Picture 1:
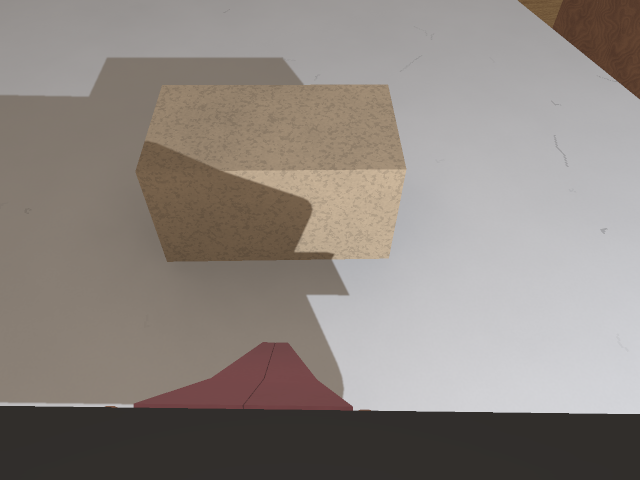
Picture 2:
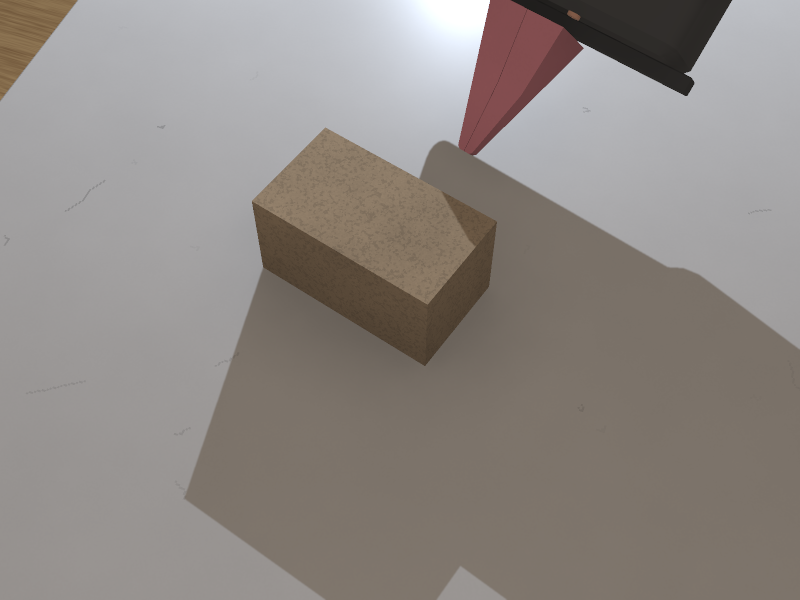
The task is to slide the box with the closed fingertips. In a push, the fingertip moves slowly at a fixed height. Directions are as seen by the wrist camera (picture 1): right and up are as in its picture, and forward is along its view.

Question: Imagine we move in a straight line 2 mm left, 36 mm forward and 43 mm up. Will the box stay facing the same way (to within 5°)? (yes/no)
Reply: yes

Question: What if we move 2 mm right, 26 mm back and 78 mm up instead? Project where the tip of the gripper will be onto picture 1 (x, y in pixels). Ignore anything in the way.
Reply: (272, 6)

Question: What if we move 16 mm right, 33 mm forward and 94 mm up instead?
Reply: (334, 43)

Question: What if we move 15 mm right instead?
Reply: (331, 350)

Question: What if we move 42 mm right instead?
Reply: (434, 350)

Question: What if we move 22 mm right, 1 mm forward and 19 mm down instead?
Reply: (357, 420)

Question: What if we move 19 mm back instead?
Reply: (268, 368)
